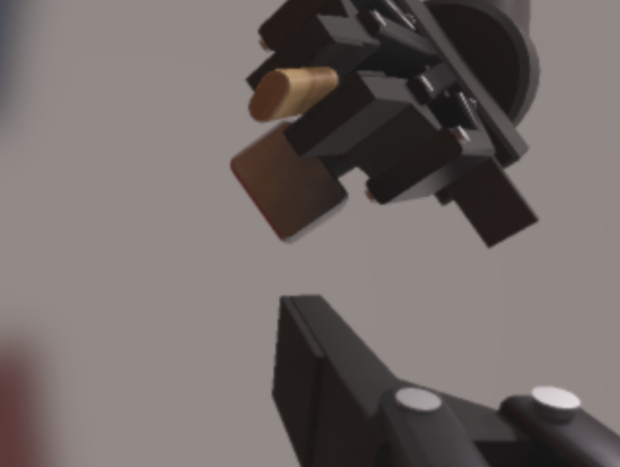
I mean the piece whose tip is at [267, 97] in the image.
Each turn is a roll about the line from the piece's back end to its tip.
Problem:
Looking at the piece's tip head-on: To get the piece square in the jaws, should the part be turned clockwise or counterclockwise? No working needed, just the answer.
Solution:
Clockwise

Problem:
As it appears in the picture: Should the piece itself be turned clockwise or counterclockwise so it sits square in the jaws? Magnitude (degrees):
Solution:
Clockwise, 17 degrees

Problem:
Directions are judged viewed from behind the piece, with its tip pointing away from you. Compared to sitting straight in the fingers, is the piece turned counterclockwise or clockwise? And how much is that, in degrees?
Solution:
Clockwise, 17 degrees

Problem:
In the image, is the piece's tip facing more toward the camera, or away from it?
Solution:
Toward

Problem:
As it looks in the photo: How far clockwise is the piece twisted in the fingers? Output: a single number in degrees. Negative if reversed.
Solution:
-17
